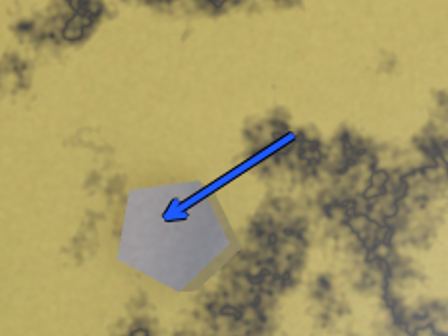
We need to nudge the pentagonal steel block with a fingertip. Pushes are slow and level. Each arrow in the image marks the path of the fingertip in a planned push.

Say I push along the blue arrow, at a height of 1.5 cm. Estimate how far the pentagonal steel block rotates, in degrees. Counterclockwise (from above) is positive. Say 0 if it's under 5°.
44
